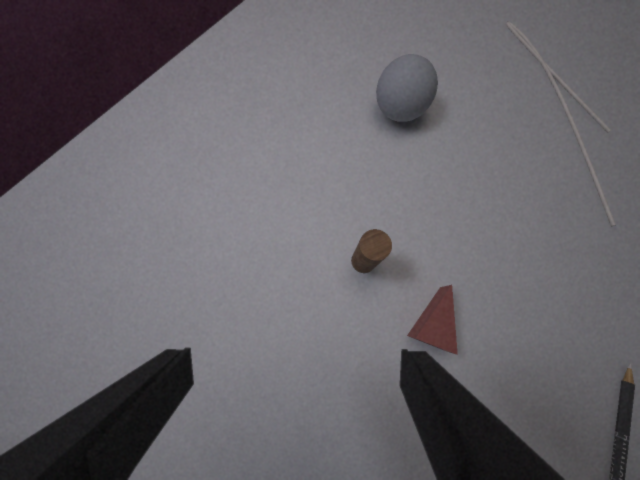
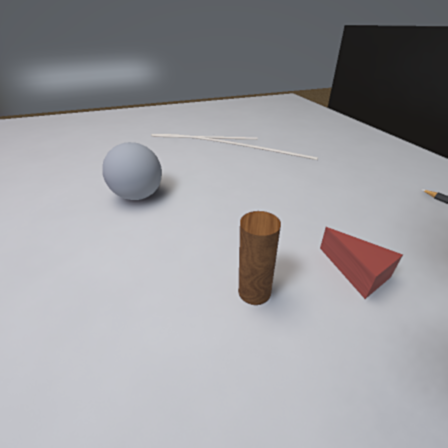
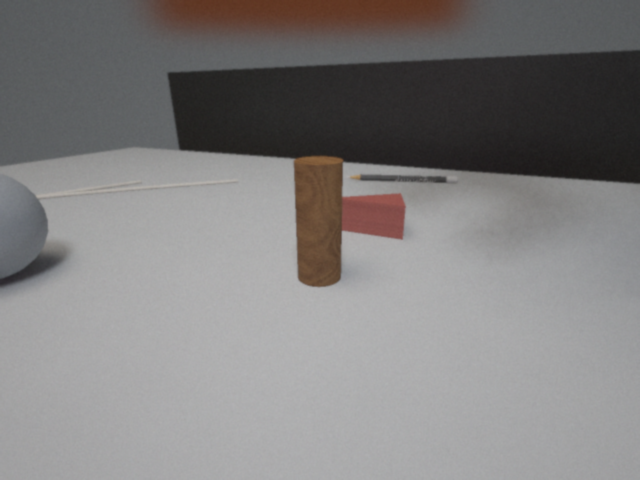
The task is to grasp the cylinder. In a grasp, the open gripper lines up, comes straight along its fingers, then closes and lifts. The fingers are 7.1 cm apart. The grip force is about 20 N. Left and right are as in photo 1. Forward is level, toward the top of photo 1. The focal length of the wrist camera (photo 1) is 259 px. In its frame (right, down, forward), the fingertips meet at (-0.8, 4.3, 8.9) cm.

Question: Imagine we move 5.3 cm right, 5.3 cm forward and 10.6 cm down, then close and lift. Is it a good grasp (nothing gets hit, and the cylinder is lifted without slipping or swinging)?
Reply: No.

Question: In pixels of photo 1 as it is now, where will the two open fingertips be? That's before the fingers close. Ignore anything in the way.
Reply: (334, 265) and (424, 265)
